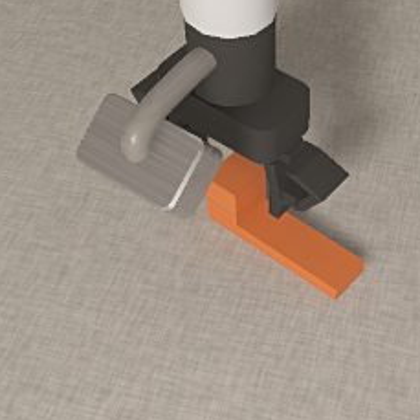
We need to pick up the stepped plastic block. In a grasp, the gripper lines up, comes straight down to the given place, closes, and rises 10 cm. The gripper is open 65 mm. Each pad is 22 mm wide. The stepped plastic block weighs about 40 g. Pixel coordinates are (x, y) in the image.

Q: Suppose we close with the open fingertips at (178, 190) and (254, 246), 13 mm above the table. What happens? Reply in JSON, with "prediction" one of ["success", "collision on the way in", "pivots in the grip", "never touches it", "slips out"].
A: {"prediction": "success"}
